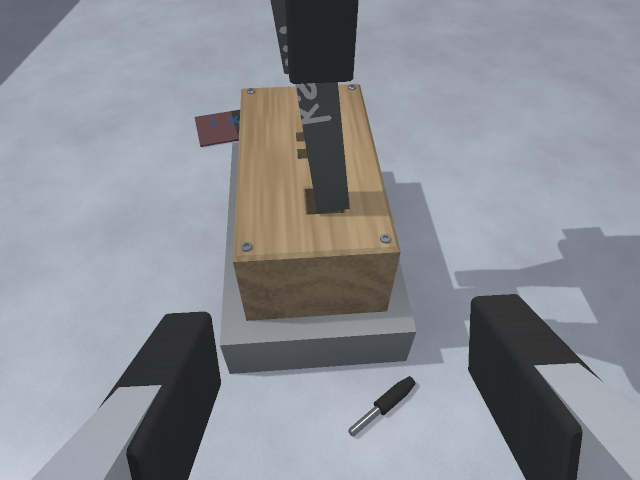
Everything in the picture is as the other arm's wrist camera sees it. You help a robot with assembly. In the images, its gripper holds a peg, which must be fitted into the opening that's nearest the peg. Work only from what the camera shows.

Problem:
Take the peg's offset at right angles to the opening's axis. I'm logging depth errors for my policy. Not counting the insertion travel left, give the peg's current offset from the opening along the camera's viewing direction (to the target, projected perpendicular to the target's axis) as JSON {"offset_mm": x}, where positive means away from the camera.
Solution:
{"offset_mm": -2.6}
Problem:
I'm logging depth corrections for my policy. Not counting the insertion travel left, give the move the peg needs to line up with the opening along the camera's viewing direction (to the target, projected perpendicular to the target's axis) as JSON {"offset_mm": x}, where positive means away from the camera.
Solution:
{"offset_mm": 2.6}
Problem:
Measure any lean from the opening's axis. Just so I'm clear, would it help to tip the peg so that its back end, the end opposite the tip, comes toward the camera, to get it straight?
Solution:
Yes
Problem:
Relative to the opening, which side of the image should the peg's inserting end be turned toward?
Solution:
Left
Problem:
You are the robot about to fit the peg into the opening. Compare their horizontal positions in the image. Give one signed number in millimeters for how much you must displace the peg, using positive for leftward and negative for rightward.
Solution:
+3.4 mm
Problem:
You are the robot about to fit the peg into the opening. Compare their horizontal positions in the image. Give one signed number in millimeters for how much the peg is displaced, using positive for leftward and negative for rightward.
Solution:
-3.4 mm
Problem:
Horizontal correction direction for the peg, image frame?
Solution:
left
